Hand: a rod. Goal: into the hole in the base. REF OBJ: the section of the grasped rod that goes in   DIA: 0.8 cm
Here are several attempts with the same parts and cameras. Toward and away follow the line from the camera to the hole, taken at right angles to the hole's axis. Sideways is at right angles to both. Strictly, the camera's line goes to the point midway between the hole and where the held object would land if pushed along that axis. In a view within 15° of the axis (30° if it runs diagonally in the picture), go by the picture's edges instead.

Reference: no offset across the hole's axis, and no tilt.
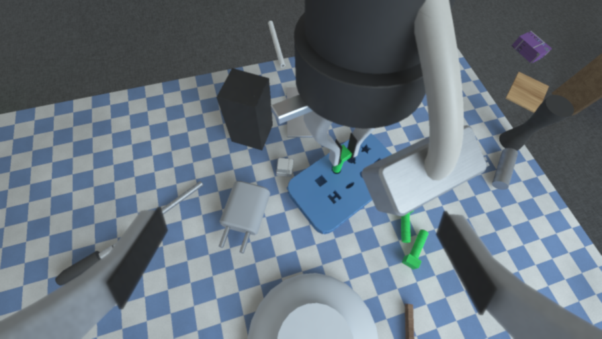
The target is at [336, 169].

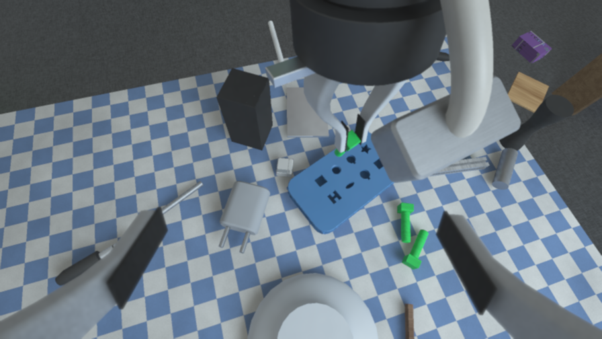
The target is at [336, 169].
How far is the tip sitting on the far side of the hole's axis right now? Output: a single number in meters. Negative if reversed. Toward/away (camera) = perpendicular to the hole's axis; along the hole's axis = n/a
0.0032
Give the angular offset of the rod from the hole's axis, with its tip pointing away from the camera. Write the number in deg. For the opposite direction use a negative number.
7
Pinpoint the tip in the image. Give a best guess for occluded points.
[338, 152]
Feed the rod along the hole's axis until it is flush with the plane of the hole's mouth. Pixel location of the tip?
[333, 165]

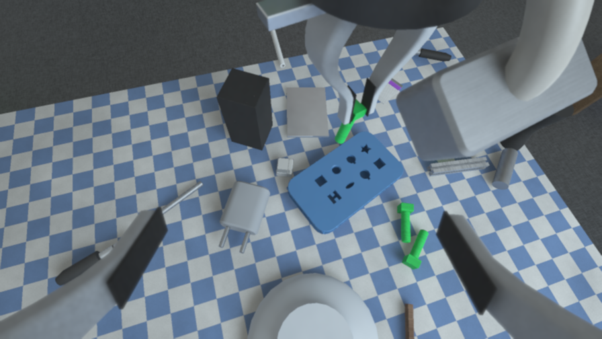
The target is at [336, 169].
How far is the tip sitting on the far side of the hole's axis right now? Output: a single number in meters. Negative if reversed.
-0.0073
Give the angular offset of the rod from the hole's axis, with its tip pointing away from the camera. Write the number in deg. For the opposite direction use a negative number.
-13
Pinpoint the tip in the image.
[339, 140]
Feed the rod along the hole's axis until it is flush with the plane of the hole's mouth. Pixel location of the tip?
[328, 174]

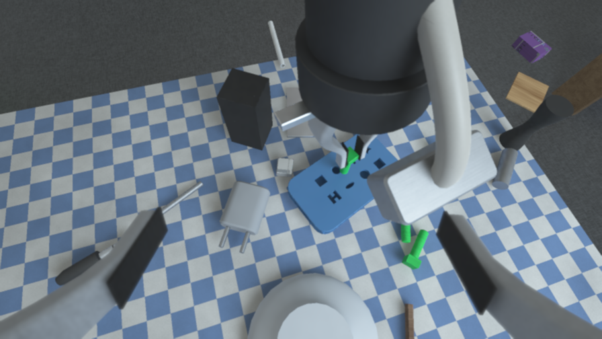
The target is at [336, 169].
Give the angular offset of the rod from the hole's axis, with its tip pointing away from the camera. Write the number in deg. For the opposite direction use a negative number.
2
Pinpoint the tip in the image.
[343, 170]
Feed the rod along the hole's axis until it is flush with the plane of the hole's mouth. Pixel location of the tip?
[343, 172]

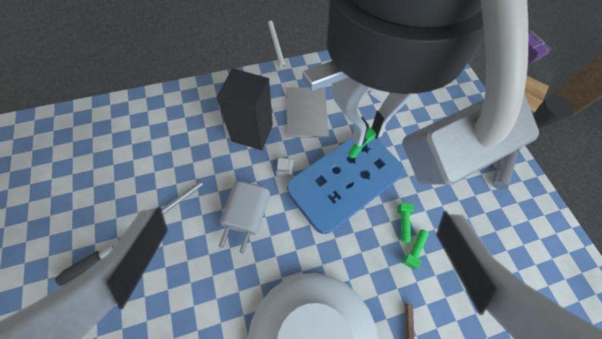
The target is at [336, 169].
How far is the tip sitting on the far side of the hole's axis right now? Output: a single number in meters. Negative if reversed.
0.0108
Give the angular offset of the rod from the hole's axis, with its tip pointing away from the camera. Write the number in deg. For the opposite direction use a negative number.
-10
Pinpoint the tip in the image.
[351, 154]
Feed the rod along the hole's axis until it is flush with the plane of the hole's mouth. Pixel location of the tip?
[347, 163]

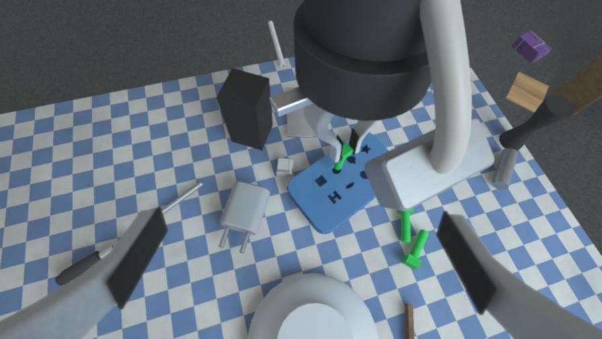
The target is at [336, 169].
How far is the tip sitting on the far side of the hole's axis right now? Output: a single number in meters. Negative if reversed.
0.0000
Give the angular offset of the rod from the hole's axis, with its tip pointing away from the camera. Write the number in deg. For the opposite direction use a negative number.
0
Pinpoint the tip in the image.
[337, 166]
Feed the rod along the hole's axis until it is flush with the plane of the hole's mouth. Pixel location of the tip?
[336, 169]

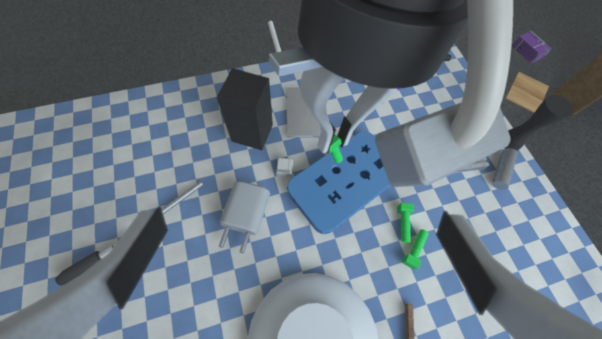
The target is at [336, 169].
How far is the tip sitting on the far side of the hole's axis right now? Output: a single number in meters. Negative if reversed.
-0.0033
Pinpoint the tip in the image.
[338, 159]
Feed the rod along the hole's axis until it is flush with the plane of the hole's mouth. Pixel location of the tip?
[333, 172]

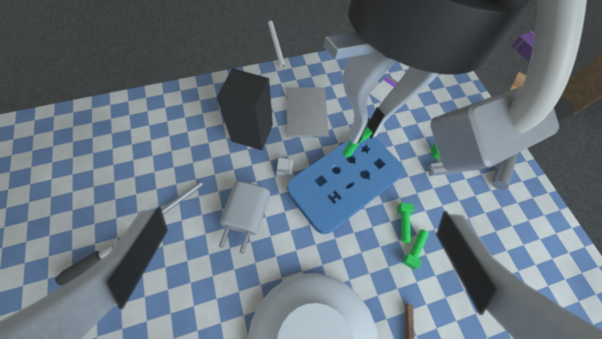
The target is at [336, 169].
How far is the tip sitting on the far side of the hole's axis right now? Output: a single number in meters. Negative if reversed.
0.0039
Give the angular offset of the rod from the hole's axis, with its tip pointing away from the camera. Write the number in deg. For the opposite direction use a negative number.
-9
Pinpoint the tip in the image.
[346, 153]
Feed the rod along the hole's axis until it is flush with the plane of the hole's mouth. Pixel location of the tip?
[340, 167]
